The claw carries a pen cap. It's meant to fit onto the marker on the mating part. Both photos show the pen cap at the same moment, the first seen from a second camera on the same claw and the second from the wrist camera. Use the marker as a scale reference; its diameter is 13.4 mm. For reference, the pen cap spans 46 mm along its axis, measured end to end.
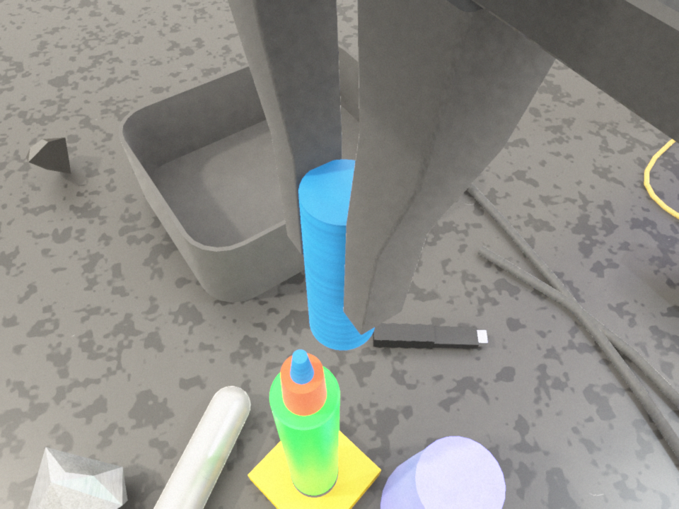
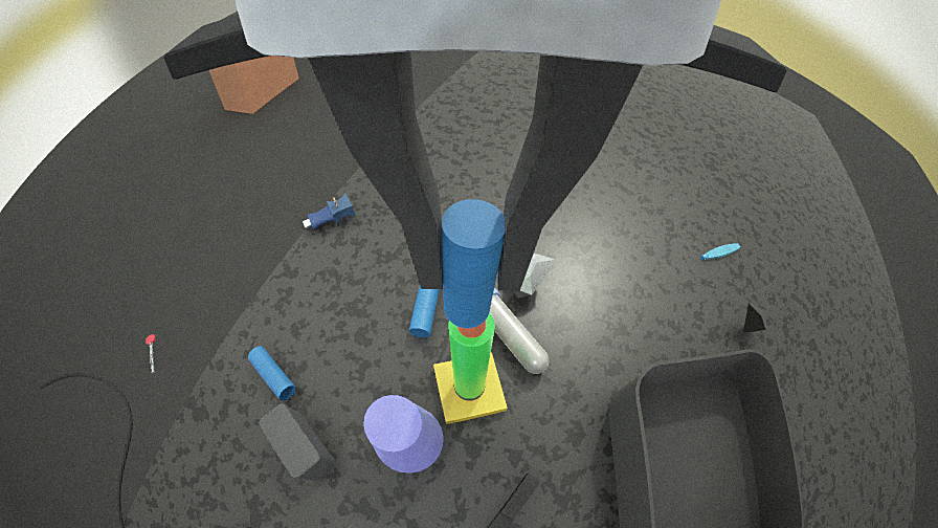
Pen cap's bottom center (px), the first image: (342, 321)
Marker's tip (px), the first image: (299, 356)
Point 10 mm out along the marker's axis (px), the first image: (297, 339)
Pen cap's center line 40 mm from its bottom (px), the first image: (343, 213)
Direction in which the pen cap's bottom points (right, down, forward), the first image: [0.00, 0.61, 0.80]
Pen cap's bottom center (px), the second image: (466, 307)
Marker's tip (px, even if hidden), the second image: (472, 294)
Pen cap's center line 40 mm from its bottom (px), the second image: (472, 237)
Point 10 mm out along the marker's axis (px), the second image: (473, 281)
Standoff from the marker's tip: 10.9 mm
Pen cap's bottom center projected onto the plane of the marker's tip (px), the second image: (466, 321)
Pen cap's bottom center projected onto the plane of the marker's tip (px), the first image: (341, 340)
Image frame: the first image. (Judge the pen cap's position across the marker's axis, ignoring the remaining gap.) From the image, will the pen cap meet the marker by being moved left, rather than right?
Yes
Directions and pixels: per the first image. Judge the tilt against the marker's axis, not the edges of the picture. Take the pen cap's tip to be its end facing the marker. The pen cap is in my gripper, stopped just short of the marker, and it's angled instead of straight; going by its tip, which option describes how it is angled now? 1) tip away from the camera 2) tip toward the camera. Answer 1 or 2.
2
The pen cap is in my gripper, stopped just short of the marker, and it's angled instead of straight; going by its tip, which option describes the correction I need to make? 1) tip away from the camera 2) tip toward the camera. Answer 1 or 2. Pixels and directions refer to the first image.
1
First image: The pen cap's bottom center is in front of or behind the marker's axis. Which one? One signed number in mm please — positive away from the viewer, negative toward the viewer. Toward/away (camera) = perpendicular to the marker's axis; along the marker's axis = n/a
+3.9
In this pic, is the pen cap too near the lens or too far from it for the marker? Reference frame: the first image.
Too far
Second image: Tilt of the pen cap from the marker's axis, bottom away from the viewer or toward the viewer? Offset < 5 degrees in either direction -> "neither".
neither
